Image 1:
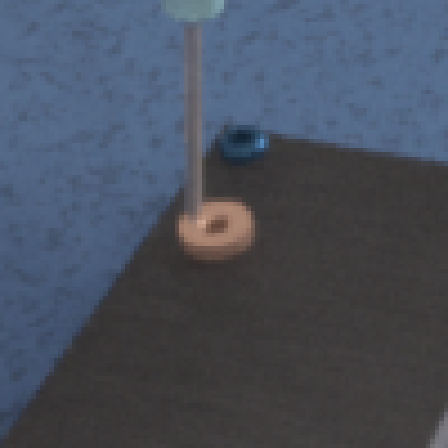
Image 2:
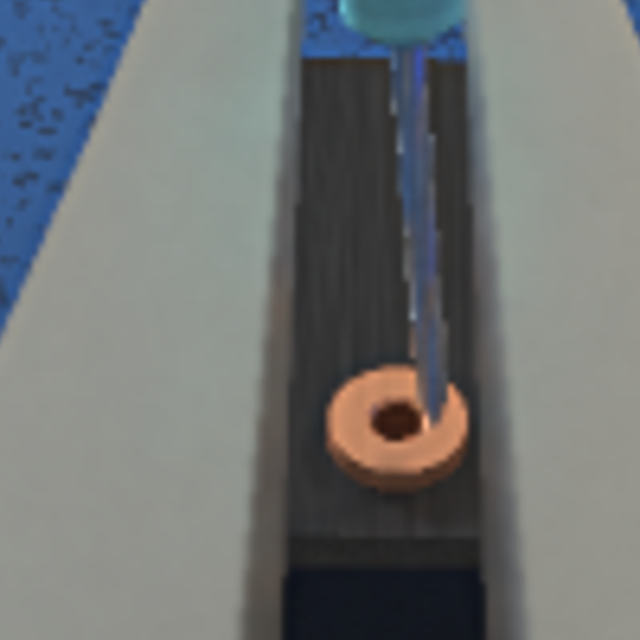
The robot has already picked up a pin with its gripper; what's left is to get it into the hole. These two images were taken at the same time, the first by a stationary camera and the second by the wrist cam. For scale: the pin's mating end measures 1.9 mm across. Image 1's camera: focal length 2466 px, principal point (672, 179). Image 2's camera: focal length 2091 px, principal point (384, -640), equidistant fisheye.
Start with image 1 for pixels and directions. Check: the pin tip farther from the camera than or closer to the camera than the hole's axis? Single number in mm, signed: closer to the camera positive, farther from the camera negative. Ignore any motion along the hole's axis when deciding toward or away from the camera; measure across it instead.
1.1

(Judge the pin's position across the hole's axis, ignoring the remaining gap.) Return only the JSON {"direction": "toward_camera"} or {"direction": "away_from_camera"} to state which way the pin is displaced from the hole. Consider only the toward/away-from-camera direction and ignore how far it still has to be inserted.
{"direction": "toward_camera"}

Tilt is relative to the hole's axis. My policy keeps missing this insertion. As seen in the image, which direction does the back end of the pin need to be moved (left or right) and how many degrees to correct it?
Left, 8 degrees

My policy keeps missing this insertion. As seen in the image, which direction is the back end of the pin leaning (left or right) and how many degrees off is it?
Right, 8 degrees

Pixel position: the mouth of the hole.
(215, 223)

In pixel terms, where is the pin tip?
(193, 226)

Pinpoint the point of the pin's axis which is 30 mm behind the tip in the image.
(192, 20)

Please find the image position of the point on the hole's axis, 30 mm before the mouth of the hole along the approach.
(176, 21)

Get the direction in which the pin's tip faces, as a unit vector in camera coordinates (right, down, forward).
[-0.11, 0.79, 0.60]

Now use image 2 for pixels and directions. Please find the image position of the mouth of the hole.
(398, 418)

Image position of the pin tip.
(435, 428)

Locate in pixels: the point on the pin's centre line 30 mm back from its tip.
(406, 40)

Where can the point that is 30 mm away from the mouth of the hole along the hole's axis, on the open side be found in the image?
(400, 76)

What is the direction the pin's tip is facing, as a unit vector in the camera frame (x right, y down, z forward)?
[0.06, 0.97, 0.25]

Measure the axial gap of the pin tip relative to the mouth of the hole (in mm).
1.1 mm

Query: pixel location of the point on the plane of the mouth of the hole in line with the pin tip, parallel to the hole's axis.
(434, 439)

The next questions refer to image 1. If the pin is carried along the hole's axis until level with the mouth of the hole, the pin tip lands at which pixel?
(194, 233)

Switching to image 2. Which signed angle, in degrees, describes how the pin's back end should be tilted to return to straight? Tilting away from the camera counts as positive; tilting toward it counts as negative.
-7°

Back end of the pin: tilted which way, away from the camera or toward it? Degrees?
Away from the camera, 7°
